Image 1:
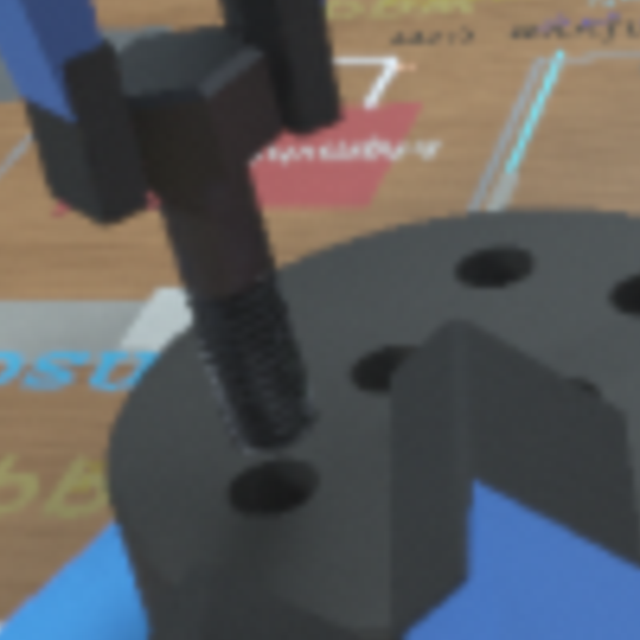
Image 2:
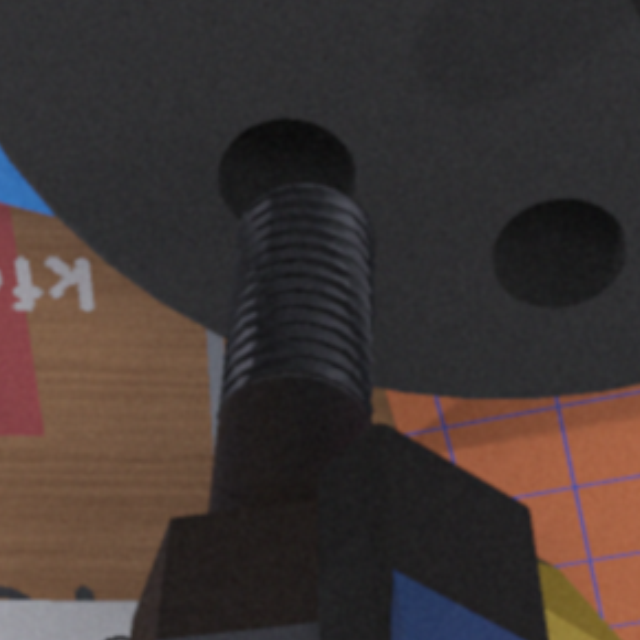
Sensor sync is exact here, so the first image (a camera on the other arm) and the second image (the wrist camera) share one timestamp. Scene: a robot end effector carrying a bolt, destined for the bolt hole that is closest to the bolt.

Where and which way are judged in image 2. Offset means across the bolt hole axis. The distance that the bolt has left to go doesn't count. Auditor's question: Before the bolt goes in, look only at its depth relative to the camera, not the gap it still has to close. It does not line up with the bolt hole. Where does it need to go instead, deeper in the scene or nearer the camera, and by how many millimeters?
Deeper in the scene, 0.7 mm
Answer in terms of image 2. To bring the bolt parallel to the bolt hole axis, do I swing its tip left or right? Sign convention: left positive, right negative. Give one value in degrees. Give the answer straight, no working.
1
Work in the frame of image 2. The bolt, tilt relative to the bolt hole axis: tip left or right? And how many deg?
Right, 1°
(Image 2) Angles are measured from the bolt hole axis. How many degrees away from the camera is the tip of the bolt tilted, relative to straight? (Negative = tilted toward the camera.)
-2°
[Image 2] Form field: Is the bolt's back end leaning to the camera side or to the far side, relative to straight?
The back end leans 2° to the far side.
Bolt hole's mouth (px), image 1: (273, 486)
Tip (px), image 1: (273, 427)
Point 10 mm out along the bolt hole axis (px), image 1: (261, 440)
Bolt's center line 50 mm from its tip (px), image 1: (199, 172)
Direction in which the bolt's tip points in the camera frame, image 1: [0.19, 0.81, 0.56]
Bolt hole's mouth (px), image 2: (287, 179)
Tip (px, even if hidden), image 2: (305, 235)
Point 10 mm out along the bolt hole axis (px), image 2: (285, 228)
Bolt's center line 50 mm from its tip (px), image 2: (286, 566)
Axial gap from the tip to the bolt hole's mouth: 12.3 mm
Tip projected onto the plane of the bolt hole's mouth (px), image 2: (307, 175)
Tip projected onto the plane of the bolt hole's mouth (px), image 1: (287, 485)
